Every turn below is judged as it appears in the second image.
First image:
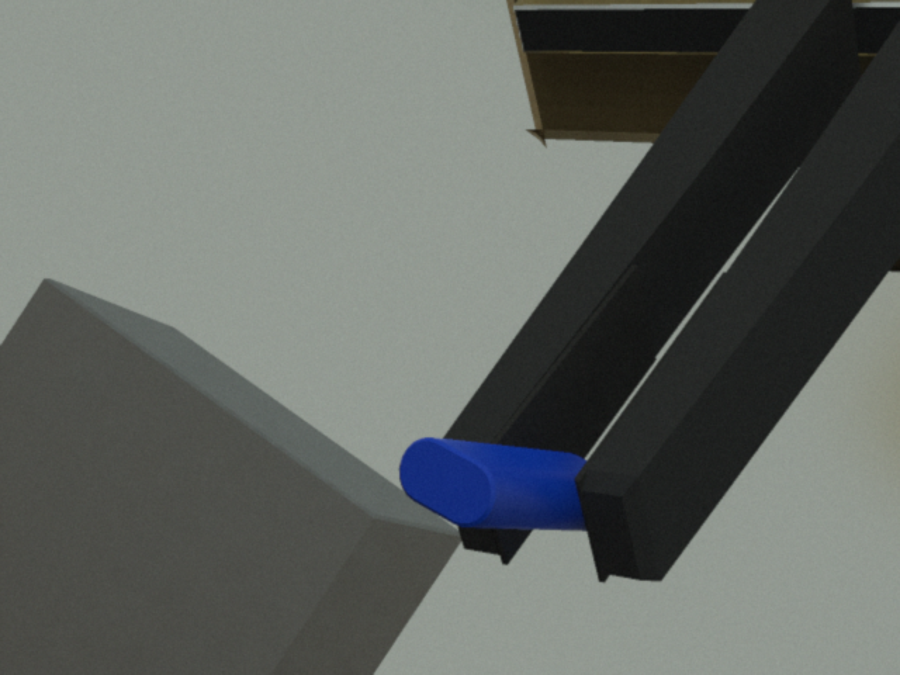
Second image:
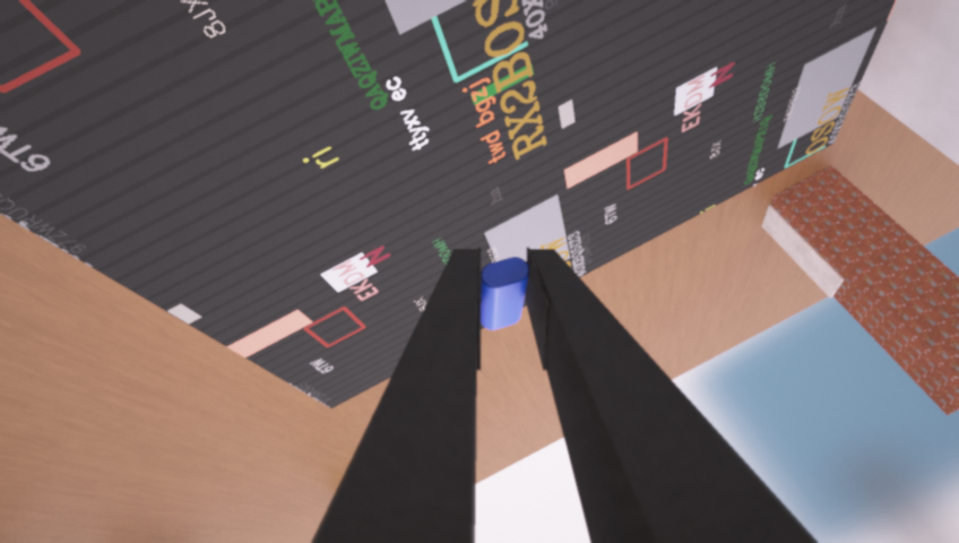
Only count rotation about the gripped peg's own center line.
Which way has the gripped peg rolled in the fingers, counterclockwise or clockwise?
counterclockwise
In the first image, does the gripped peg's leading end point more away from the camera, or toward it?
toward
